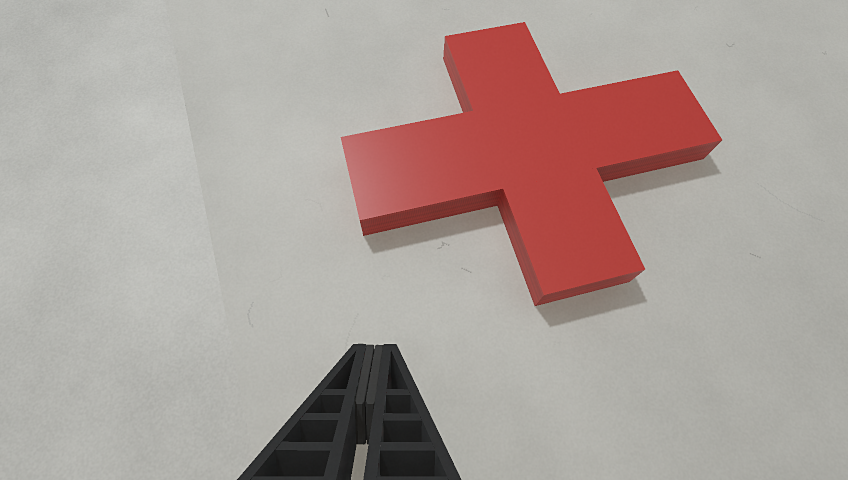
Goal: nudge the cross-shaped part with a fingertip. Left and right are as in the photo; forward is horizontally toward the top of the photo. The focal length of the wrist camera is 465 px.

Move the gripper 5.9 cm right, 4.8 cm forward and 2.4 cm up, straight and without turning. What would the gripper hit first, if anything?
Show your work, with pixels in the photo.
Path of the gripper's tip: (375, 362) to (612, 149)
Height above the table: 0.6 cm to 3.0 cm
Nothing is in the way.
Answer: Nothing

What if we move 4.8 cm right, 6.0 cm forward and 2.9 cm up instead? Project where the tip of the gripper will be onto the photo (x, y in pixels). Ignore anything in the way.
(569, 96)
